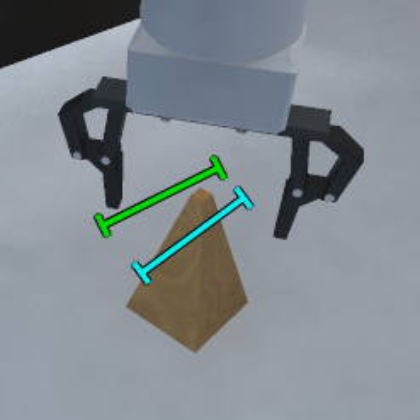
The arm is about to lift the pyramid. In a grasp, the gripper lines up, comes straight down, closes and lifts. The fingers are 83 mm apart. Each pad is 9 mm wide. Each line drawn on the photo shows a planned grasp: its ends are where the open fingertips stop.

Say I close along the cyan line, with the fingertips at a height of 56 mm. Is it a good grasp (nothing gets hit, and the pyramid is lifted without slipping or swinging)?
Yes
